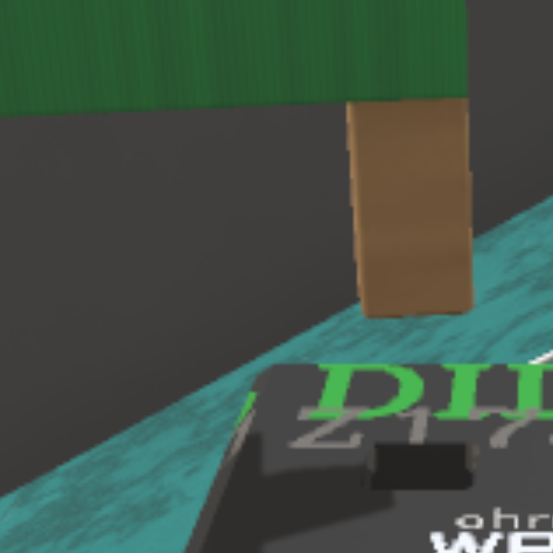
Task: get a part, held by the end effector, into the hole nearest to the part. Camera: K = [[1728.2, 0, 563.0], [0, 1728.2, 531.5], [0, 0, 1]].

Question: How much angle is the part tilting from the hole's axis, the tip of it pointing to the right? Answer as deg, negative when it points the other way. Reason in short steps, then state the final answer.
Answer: Tip at x=414, y=299
10 mm back along its center line: x=407, y=144
If it were straight, that would be at x=408, y=144
The difference has a component of 0.8 px to the left
At about 16.35 px/mm, that's 0.8 / 16.35 = 0.0 mm
Its rear end leans asin(0.0 / 10) = 0° that way
Answer: 0

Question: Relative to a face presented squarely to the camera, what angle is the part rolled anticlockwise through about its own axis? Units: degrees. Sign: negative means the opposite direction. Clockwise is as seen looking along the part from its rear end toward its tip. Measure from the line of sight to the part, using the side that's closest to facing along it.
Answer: +4

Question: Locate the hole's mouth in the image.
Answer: x=420, y=465

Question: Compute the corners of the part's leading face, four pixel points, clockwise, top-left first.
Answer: x=357, y=284, x=463, y=278, x=475, y=314, x=362, y=321

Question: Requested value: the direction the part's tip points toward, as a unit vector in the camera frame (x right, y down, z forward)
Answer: [0.01, 0.89, 0.46]

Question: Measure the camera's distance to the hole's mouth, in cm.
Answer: 11.7 cm

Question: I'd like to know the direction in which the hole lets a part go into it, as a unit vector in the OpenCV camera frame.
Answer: [0.00, 0.89, 0.46]

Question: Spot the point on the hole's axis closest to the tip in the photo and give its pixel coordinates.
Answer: x=413, y=298

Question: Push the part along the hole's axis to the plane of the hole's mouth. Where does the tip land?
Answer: x=421, y=466
